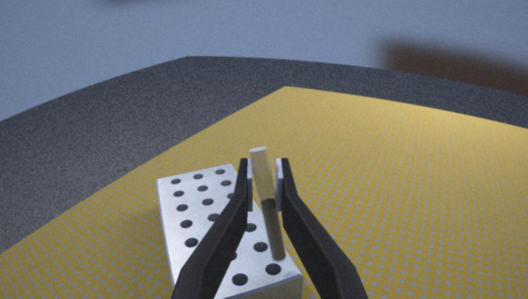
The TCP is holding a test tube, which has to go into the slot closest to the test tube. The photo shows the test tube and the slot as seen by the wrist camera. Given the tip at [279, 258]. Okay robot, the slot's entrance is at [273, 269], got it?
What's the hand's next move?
Tilt the test tube's upper end 9 deg right and 14 deg closer to the camera, pivoting on its tip. Shift the test tube 4 mm left. Then guide it straight in.
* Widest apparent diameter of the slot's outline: 16 px
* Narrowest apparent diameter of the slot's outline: 12 px
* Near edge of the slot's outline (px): [273, 275]
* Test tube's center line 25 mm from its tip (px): [272, 221]
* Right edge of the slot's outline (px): [281, 269]
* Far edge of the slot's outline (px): [273, 263]
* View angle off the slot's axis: 41 deg
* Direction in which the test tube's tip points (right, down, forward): [0.18, 0.96, 0.21]
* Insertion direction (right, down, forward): [0.04, 0.89, 0.45]
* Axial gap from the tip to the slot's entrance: 10 mm
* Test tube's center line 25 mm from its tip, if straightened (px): [279, 226]
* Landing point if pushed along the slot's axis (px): [279, 269]
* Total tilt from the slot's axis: 16 deg
